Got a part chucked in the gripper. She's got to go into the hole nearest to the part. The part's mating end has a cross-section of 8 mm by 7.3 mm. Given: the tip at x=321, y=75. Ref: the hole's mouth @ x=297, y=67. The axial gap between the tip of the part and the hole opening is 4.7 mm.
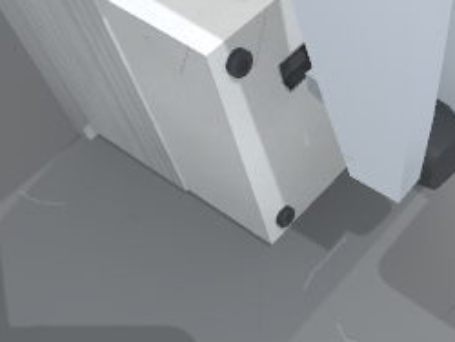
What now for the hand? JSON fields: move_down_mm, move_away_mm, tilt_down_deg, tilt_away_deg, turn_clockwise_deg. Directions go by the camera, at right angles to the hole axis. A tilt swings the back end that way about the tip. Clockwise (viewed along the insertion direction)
{"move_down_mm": 0.8, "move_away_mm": -1.6, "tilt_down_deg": -4, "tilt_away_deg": 3, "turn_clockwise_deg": -1}
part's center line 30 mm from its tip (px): x=439, y=152
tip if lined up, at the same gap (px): x=315, y=77
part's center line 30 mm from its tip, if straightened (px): x=447, y=144
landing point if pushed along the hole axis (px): x=303, y=65
